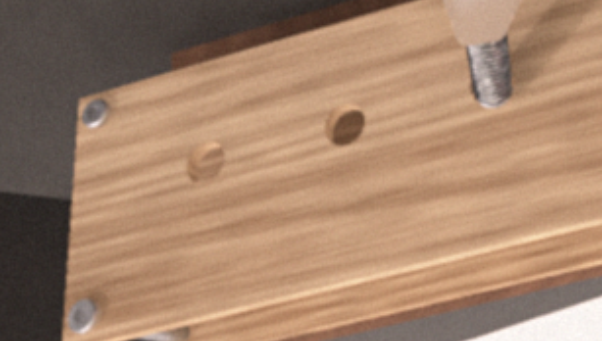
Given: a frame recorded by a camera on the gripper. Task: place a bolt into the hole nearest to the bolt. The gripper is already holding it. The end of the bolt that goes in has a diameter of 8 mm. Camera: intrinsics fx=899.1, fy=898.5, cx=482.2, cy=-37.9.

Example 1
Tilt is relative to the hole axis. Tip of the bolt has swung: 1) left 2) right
1
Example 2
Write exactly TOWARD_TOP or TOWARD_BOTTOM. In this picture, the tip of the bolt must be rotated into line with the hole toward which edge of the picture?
TOWARD_TOP
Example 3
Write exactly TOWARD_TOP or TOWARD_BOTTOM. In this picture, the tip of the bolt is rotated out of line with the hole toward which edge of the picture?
TOWARD_BOTTOM
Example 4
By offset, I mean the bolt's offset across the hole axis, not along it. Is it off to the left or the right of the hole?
right
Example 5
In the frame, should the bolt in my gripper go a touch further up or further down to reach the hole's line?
up
